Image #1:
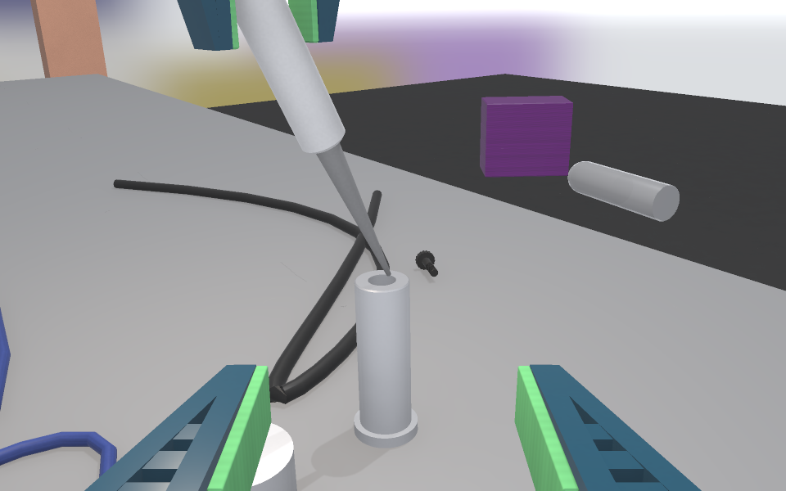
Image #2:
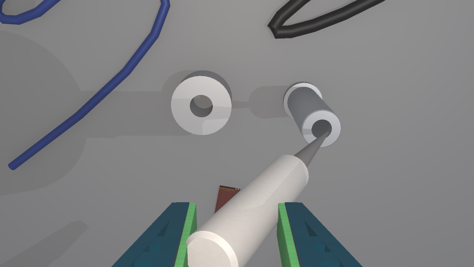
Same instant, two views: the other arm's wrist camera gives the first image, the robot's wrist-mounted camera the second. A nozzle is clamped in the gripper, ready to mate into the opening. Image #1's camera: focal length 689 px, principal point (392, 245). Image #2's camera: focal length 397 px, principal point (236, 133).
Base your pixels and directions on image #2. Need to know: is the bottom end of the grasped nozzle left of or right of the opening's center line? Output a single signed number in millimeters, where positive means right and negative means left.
+1.9

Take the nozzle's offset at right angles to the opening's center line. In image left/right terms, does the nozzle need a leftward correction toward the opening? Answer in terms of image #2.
Yes

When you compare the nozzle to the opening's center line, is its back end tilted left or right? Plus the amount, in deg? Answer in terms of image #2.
left, 25.6 degrees

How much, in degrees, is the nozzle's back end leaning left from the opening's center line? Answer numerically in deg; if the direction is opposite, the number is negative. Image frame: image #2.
+25.6

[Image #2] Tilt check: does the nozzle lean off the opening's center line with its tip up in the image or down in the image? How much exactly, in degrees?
down, 1.0 degrees

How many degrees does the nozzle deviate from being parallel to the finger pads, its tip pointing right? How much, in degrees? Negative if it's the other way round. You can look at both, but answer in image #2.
+25.6

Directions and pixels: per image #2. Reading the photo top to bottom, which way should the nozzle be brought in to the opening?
Toward the top

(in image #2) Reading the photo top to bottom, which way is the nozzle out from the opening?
Toward the bottom
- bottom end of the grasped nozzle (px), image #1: (388, 274)
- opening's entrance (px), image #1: (382, 280)
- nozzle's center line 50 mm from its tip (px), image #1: (320, 133)
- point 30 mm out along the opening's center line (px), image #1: (379, 181)
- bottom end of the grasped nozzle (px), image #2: (326, 132)
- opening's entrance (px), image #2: (321, 129)
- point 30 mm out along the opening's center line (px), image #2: (339, 155)
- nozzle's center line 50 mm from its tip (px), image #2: (287, 175)
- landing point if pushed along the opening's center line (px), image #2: (326, 131)
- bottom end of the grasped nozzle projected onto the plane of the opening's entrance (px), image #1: (389, 279)
